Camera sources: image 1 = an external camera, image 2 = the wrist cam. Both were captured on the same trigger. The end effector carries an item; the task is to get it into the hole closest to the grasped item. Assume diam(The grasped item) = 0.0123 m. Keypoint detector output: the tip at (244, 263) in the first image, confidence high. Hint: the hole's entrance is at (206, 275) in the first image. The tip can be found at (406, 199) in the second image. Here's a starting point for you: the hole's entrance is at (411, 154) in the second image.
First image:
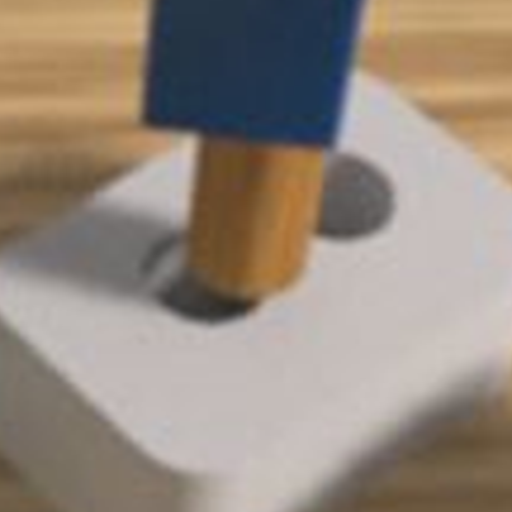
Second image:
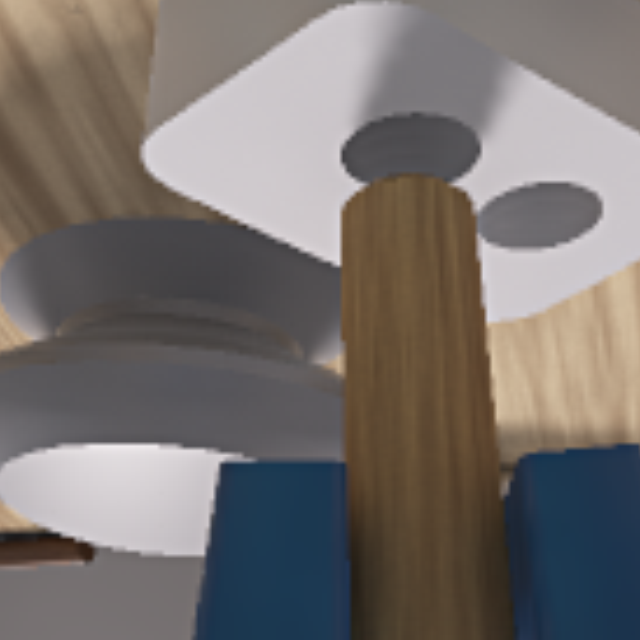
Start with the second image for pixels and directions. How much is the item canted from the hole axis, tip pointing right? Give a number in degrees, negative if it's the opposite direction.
0
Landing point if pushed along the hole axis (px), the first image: (241, 282)
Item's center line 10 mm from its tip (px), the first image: (255, 192)
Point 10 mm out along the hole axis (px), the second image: (416, 243)
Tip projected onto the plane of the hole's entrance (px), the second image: (405, 175)
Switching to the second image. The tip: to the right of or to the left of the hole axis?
Left
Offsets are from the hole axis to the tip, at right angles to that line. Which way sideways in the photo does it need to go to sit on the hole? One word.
right
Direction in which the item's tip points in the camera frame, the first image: [-0.06, 0.62, 0.78]
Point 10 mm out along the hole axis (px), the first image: (216, 205)
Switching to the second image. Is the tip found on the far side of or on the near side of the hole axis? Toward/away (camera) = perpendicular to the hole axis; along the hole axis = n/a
Far side
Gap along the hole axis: 2.9 mm
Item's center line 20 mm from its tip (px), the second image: (417, 387)
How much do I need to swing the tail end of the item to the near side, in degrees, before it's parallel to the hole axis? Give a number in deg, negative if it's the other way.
0
